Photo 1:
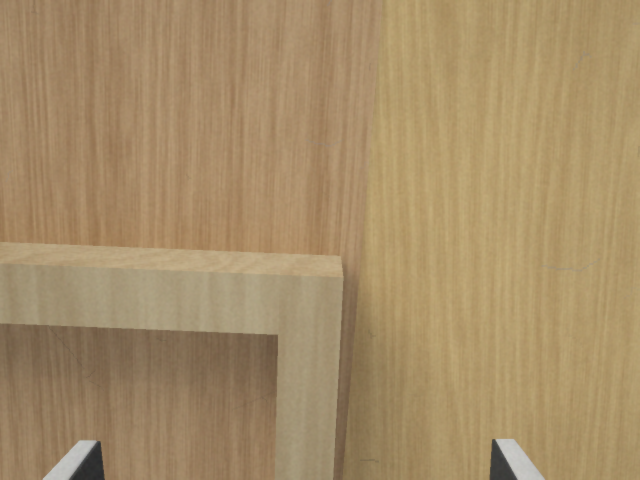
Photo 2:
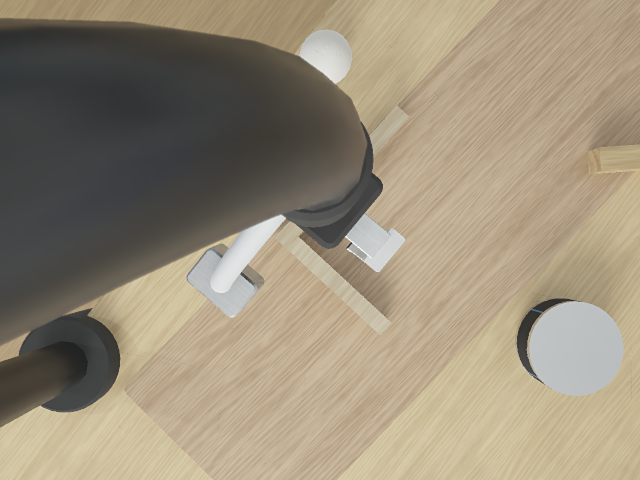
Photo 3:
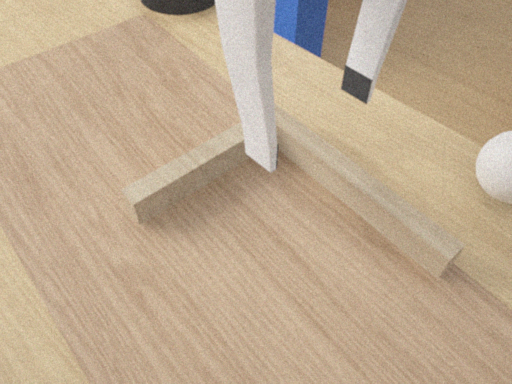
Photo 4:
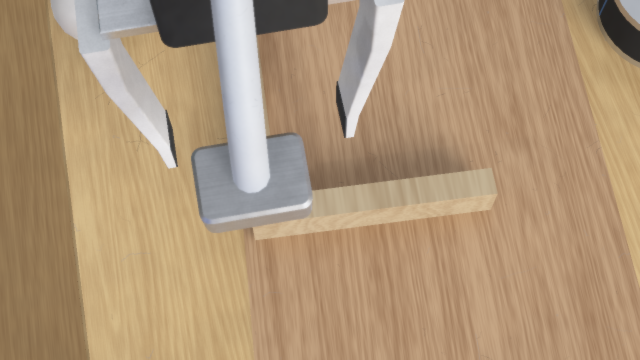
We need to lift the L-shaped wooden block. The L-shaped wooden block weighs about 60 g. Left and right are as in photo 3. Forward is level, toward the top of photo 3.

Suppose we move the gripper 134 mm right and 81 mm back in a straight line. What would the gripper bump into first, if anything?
The ball
